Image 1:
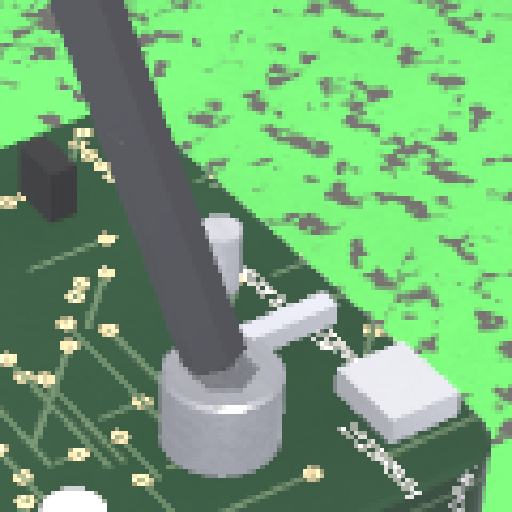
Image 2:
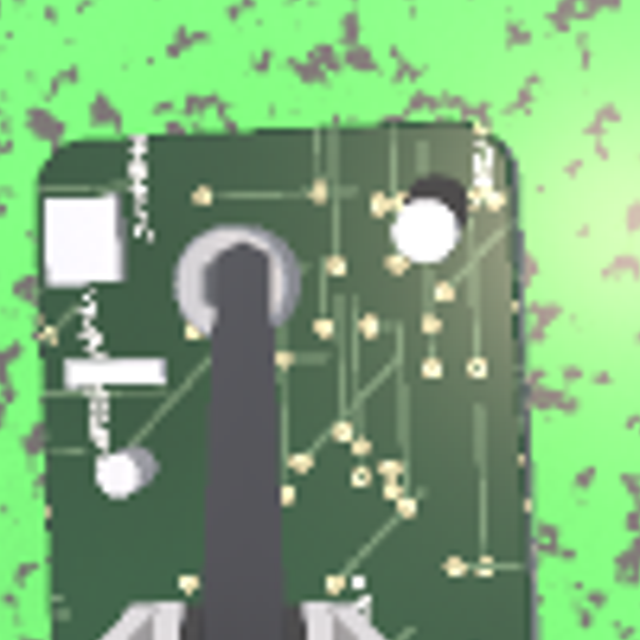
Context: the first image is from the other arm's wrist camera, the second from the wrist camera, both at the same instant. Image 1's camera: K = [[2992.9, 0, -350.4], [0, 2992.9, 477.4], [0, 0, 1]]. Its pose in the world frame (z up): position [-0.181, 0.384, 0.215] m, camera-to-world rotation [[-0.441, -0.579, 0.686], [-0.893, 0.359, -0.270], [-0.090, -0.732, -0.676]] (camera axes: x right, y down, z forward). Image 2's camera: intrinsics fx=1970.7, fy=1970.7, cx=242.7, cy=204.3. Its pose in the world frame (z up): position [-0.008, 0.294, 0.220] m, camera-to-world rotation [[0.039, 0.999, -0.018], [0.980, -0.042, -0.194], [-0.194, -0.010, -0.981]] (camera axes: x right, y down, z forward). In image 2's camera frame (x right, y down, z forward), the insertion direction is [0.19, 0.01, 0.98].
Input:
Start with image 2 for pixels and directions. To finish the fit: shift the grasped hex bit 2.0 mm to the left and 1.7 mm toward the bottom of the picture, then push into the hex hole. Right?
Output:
No. Tilt the grasped hex bit's back end 11 degrees to the left and 19 degrees toward the top of the picture, pivoting on its tip. Turn it 4 degrees anticlockwise, as seen from its back end. Then make that move, and guide it straight in.
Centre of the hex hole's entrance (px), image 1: [223, 369]
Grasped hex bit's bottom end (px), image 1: [215, 360]
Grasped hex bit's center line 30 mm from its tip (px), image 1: [115, 83]
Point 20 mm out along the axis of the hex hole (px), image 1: [231, 202]
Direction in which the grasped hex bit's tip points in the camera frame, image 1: [0.38, 0.81, 0.44]
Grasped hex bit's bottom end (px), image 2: [243, 267]
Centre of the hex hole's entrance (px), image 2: [229, 284]
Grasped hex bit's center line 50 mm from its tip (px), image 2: [243, 497]
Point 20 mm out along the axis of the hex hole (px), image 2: [185, 290]
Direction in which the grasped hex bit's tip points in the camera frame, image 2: [0.00, -0.32, 0.95]
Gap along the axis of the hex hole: 3.3 mm
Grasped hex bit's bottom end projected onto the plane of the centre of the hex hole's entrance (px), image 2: [249, 267]
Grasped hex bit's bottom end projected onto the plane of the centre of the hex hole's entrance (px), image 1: [214, 386]
